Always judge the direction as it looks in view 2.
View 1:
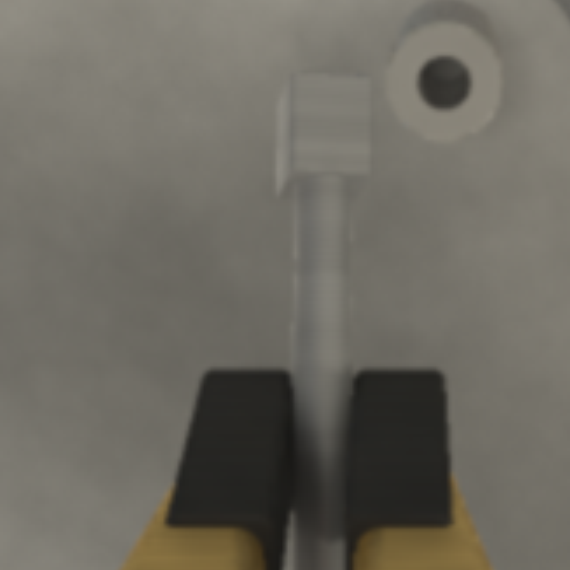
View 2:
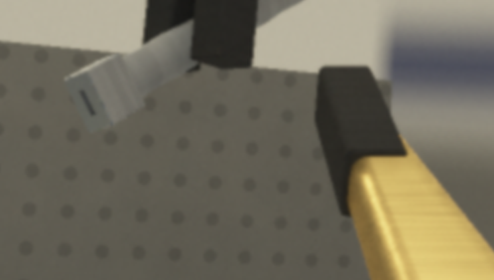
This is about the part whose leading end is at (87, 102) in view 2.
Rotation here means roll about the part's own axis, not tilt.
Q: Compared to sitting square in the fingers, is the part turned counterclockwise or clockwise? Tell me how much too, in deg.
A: counterclockwise, 11°
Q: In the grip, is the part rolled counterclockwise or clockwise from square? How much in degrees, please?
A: counterclockwise, 11°
